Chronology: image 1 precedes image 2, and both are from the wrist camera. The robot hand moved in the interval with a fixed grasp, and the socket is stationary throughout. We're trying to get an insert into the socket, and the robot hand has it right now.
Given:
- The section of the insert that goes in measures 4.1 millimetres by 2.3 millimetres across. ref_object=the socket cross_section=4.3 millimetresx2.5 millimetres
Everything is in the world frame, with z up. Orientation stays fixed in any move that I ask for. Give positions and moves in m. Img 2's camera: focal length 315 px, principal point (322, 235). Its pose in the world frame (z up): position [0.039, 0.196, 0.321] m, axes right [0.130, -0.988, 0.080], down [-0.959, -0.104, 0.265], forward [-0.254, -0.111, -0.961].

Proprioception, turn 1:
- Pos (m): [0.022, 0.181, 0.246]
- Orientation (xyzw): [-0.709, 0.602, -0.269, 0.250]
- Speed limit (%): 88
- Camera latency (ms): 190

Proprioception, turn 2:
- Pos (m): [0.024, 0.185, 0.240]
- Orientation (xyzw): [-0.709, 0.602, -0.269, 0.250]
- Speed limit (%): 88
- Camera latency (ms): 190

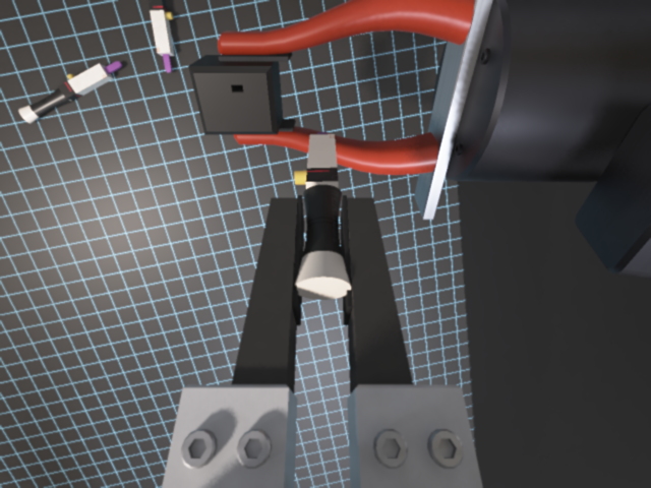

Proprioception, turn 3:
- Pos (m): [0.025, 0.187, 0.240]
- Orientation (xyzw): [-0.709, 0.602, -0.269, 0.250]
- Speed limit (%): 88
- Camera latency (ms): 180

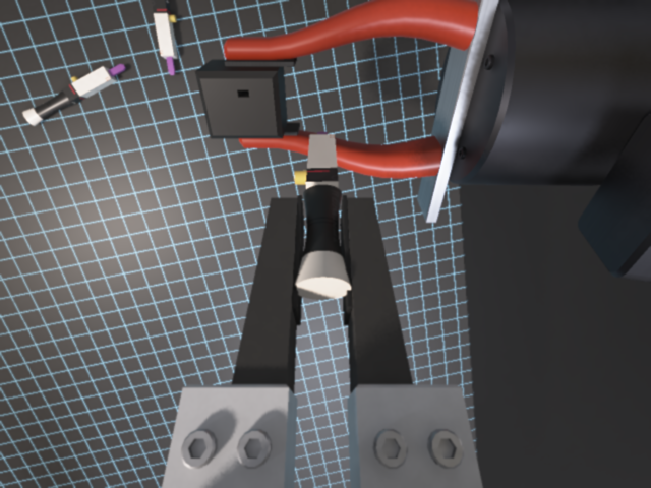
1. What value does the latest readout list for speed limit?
88%
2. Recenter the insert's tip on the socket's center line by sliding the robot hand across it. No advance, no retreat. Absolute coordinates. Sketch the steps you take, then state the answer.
Now at [0.025, 0.187, 0.240]
Move by [0.009, 0.032, 0.003]
x: 0.025 + 0.009 = 0.034
y: 0.187 + 0.032 = 0.219
z: 0.240 + 0.003 = 0.243
Final answer: [0.034, 0.219, 0.243]
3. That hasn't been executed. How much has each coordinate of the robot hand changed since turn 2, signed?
[0.001, 0.002, 0.000]
